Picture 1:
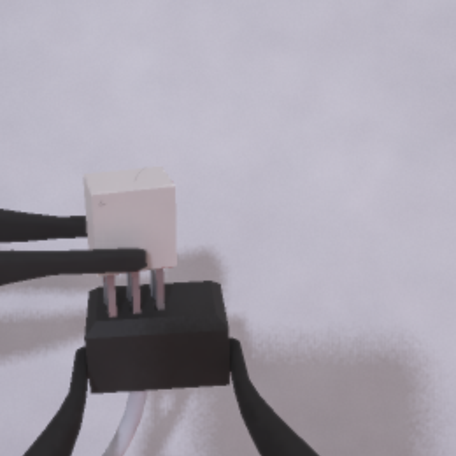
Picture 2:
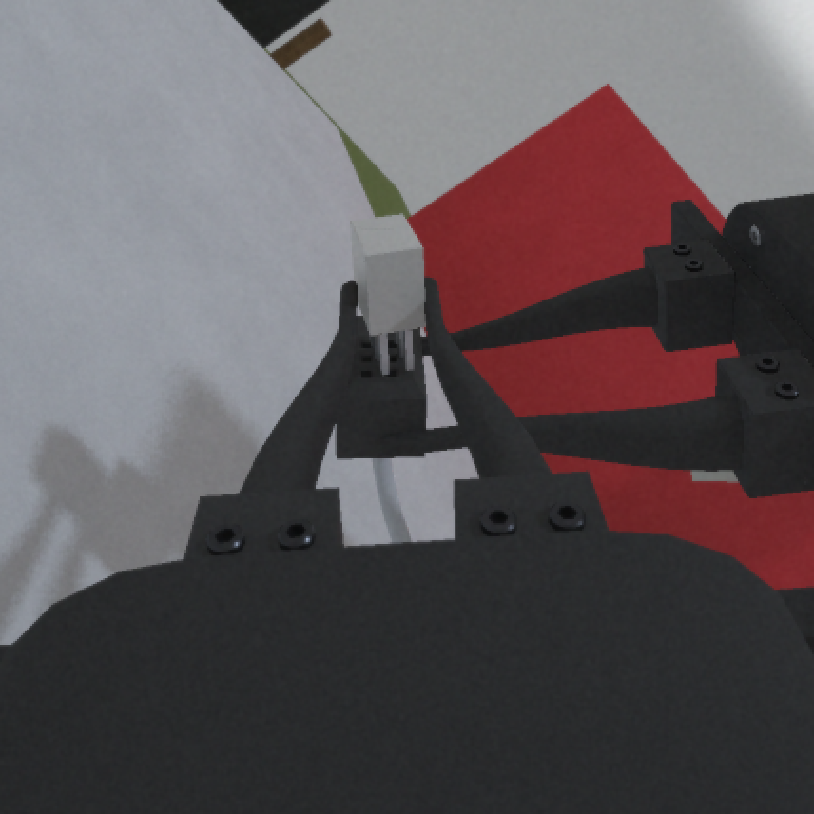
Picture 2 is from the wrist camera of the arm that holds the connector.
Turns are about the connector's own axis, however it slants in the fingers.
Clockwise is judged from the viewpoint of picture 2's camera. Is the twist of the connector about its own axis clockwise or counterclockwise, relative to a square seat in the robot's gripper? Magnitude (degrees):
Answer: counterclockwise, 12 degrees
